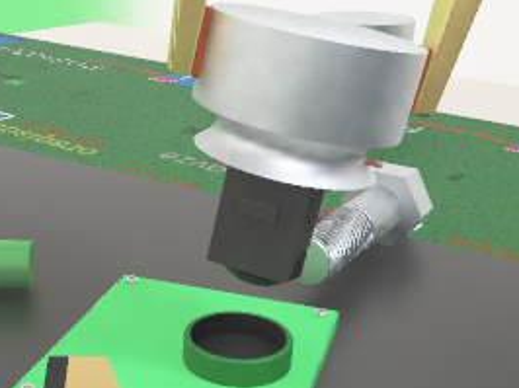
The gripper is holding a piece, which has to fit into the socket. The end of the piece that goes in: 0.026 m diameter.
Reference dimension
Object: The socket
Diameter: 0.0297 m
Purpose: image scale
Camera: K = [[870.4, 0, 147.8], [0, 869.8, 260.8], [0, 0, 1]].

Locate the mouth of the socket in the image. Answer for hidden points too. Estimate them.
[238, 335]
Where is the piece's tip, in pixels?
[254, 275]
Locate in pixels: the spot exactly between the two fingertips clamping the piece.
[300, 93]
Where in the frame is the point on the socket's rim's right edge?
[287, 338]
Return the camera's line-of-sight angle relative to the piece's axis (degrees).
69°
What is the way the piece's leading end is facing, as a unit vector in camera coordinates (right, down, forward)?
[-0.18, 0.91, 0.38]
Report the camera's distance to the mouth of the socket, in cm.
26.7 cm
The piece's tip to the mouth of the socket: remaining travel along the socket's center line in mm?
20.1 mm
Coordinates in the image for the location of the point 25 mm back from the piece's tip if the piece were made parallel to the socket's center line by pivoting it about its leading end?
[260, 195]
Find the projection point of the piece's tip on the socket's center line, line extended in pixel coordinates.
[242, 275]
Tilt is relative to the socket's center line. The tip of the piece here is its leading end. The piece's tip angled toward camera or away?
toward
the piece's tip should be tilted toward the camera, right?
no
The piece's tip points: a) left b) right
a
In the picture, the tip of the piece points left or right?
left
